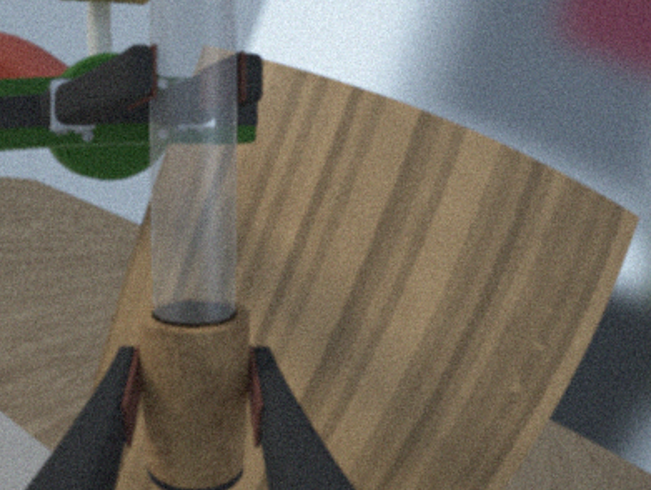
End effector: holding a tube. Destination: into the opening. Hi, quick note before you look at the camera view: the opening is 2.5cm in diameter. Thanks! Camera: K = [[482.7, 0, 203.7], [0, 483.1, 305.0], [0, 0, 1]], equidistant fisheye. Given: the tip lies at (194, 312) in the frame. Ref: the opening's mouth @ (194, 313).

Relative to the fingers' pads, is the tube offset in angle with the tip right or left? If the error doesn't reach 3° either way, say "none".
none
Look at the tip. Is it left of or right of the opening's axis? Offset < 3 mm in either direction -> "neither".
neither
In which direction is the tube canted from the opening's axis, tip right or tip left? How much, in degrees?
0°
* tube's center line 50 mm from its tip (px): (193, 136)
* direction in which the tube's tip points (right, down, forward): [0.00, 0.95, 0.30]
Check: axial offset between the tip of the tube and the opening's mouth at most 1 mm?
yes
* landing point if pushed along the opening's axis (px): (194, 313)
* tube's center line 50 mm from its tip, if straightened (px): (193, 136)
